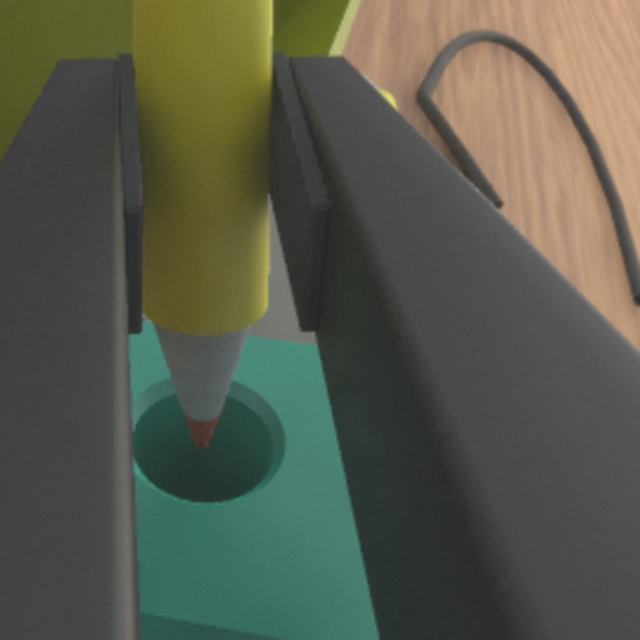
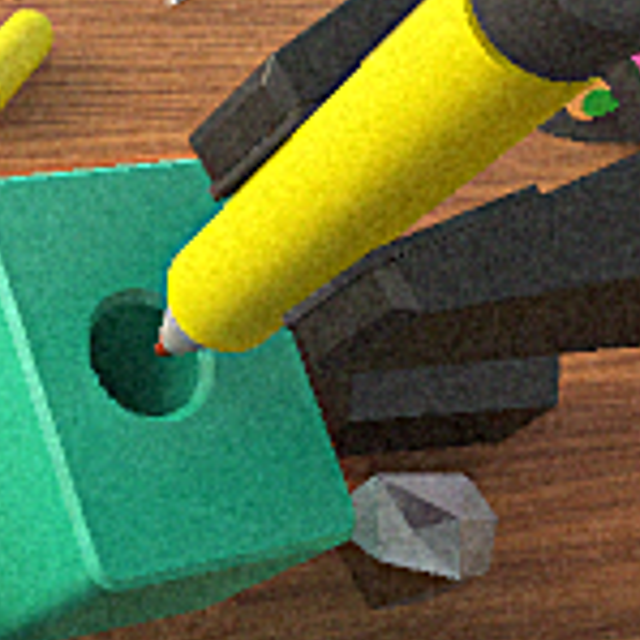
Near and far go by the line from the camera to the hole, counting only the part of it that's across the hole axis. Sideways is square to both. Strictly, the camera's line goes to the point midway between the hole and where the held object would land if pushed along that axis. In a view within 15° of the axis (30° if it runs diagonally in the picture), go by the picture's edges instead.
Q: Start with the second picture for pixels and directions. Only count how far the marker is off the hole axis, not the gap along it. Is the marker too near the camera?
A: No

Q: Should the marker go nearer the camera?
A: Yes

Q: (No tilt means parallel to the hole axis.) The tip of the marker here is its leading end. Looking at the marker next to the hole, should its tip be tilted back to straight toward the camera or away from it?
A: Its tip should be tilted back toward the camera.

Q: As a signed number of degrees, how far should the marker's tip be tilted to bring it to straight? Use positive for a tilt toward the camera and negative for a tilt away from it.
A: +10°

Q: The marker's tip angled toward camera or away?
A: away
